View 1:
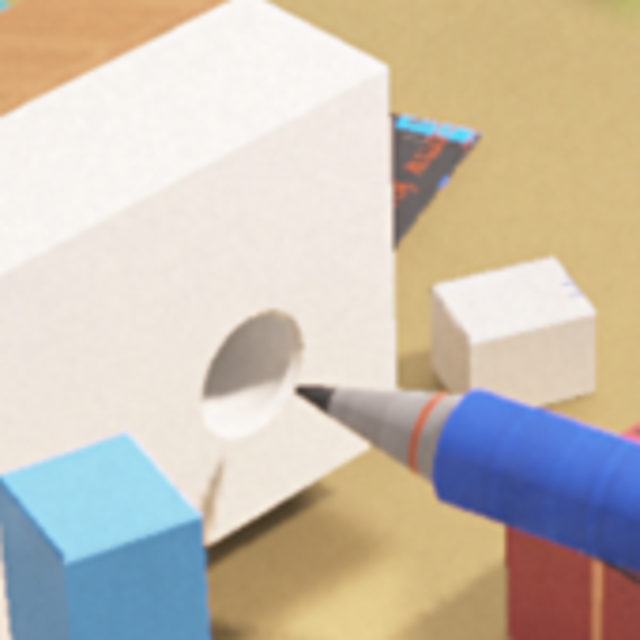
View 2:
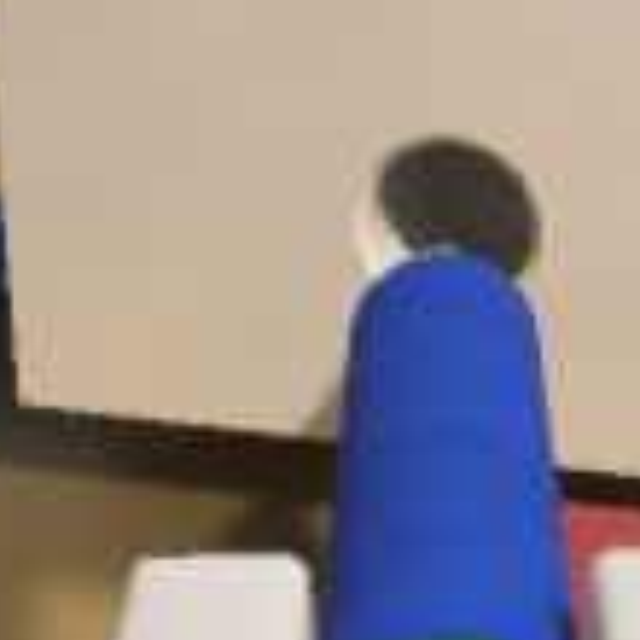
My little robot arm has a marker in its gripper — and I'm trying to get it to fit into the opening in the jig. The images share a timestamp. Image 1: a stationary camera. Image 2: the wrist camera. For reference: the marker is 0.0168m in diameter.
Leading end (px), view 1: (296, 388)
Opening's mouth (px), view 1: (253, 373)
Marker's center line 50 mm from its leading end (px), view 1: (607, 496)
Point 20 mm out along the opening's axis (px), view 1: (352, 432)
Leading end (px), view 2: (442, 248)
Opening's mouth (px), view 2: (447, 230)
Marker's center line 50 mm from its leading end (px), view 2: (445, 447)
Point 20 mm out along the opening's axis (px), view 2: (396, 291)
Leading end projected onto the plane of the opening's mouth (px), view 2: (460, 227)
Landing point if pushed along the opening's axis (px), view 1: (259, 367)
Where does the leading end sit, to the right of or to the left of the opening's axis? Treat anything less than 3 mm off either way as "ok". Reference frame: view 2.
ok
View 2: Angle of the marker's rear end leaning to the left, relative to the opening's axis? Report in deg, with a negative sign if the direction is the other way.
-14
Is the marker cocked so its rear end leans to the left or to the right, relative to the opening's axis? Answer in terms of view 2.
Right
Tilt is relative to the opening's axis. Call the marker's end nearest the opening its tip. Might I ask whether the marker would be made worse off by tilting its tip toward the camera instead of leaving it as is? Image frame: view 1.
Yes
